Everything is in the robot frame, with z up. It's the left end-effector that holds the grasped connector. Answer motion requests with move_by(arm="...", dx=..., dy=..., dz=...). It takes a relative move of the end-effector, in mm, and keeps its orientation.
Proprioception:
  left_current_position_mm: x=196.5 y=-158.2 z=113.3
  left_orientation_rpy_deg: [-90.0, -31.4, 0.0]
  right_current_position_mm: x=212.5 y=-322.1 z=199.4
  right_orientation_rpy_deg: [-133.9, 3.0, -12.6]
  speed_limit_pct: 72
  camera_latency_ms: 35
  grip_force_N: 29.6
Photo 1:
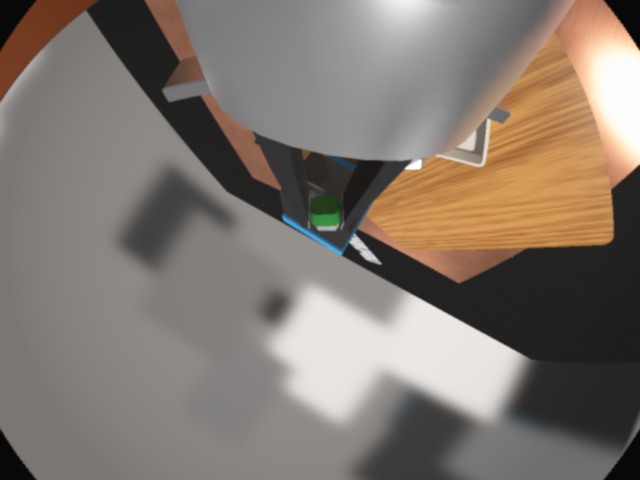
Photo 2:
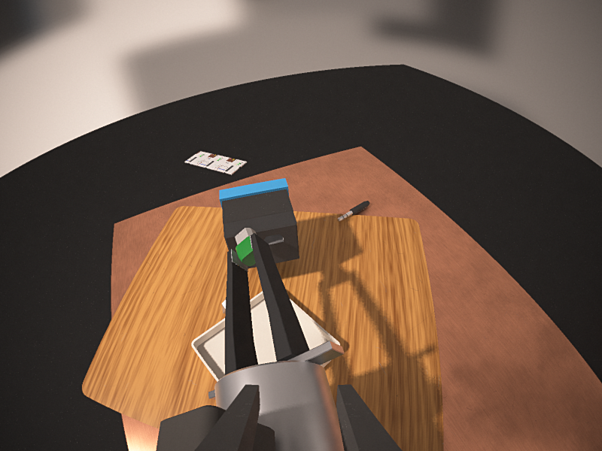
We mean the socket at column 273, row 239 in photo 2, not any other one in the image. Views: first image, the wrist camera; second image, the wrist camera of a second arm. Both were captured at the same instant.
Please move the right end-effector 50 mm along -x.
move_by(arm="right", dx=-50.0, dy=0.0, dz=0.0)
